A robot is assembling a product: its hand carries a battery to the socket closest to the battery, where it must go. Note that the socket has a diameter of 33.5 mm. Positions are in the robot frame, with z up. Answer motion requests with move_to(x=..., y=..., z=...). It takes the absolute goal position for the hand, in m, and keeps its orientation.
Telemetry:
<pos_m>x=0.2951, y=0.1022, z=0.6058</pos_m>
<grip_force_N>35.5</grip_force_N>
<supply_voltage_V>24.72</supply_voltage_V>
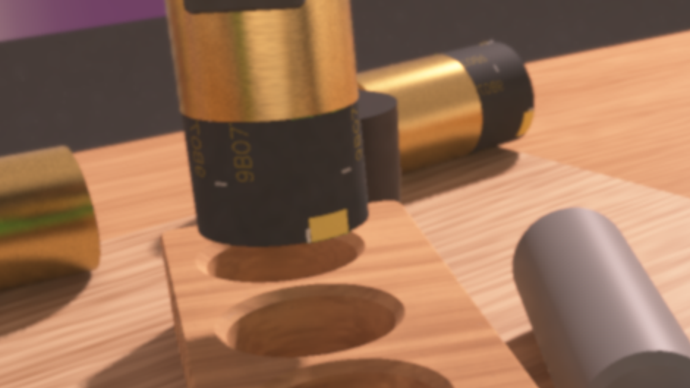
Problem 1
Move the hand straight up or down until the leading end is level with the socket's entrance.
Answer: move_to(x=0.2951, y=0.1022, z=0.5870)
